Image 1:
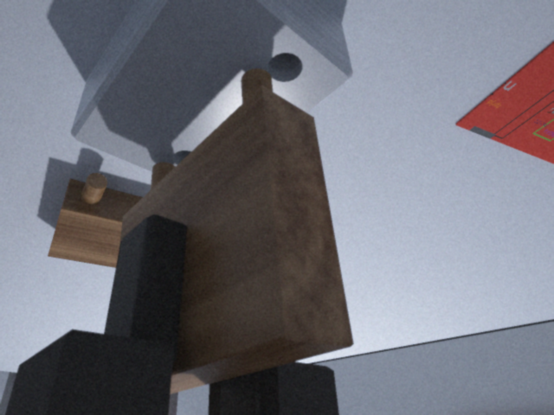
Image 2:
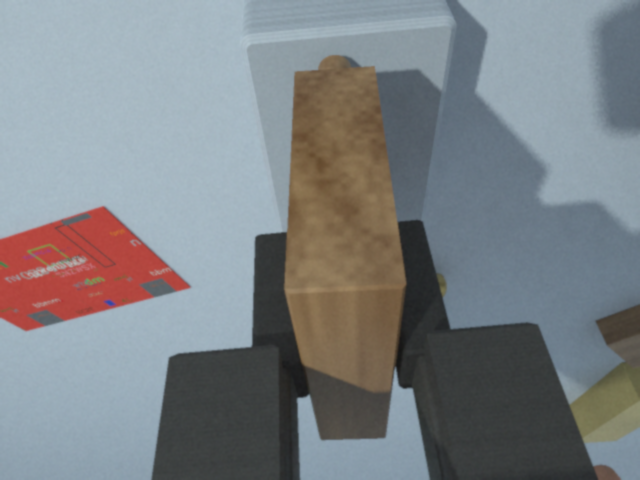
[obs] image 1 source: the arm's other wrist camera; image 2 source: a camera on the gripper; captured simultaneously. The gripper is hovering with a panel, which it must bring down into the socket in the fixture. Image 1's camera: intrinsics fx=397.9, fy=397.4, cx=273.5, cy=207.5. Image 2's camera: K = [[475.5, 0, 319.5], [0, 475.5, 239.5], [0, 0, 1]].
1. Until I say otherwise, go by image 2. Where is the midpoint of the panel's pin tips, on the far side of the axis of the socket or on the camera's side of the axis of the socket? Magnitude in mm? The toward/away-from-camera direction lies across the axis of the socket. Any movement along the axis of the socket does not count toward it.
5.2 mm to the camera's side
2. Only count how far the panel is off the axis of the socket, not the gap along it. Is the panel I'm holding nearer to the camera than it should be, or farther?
It's nearer than it should be.
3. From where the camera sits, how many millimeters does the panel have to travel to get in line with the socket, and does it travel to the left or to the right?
4.1 mm, to the left
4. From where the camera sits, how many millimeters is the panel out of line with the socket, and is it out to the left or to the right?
4.1 mm, to the right
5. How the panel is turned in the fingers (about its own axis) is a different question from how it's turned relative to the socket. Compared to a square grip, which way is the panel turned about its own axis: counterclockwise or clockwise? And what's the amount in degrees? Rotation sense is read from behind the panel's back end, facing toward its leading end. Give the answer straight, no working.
0.0 degrees
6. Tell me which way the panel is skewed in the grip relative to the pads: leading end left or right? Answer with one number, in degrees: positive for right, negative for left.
3.1
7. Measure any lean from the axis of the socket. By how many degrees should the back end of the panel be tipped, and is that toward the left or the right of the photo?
3.1°, toward the right.
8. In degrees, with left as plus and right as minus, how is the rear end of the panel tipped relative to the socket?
+3.1°
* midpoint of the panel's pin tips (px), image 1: (204, 129)
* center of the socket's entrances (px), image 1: (229, 119)
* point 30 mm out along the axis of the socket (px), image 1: (227, 219)
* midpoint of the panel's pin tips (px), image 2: (338, 146)
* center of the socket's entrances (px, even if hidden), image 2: (323, 159)
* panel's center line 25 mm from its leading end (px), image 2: (342, 225)
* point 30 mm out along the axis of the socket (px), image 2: (332, 254)
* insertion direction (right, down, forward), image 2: [-0.06, -0.78, 0.62]
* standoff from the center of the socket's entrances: 1.8 mm
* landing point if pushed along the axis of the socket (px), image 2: (337, 141)
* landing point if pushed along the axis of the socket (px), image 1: (205, 124)
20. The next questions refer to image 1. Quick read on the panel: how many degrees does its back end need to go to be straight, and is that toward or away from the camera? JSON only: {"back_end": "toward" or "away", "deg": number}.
{"back_end": "toward", "deg": 1.9}
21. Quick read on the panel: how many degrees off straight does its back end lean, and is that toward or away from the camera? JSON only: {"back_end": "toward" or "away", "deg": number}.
{"back_end": "away", "deg": 1.9}
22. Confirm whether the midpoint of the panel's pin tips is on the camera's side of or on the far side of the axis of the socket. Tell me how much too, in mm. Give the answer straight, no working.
2.4 mm to the far side
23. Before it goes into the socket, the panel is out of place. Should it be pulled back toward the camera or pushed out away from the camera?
Pulled back
